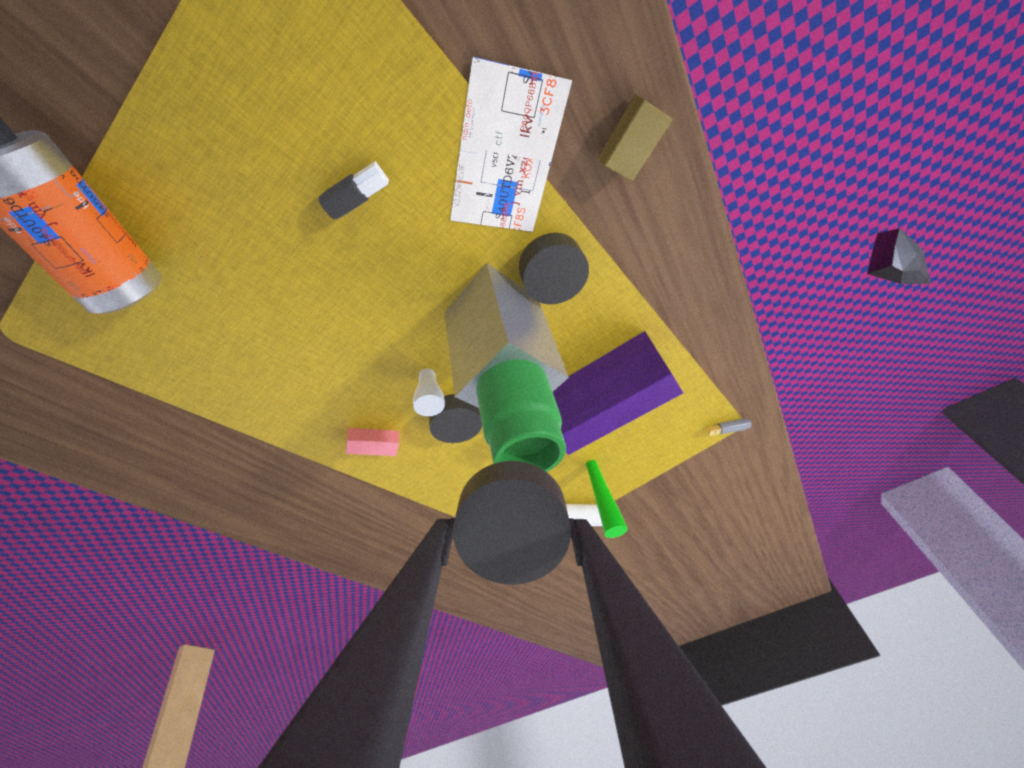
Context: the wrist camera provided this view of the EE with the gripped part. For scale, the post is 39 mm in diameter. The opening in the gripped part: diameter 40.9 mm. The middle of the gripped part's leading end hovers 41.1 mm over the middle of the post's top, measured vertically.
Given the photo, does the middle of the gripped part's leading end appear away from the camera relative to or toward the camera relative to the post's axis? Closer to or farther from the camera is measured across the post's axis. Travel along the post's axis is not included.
toward
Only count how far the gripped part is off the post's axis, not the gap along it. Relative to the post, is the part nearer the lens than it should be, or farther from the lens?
Nearer
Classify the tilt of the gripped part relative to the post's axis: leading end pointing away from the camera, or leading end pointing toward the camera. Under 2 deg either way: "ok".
away
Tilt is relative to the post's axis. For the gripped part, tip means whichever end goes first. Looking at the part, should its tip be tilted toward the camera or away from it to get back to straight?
toward
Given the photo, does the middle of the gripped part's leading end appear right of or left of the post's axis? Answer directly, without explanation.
left
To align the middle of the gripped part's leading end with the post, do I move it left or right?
right
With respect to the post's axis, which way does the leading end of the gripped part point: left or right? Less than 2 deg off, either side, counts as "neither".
right
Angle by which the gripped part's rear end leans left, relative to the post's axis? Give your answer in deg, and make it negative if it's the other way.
5
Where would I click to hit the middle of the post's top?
[530, 457]
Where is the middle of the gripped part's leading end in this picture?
[512, 510]
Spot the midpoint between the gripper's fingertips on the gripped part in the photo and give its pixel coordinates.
[511, 522]
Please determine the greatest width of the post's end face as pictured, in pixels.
72 px
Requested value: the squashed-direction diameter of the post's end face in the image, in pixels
42 px
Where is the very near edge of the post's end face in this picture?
[525, 435]
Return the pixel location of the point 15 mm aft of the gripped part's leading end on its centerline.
[512, 530]
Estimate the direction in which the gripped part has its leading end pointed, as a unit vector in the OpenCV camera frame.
[0.00, -0.25, 0.97]
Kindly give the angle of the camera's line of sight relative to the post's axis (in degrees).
54 deg
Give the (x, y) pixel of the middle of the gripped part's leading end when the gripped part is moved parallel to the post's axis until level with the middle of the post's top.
[497, 435]
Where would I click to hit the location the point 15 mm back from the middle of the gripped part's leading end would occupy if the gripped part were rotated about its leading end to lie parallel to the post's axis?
[518, 543]
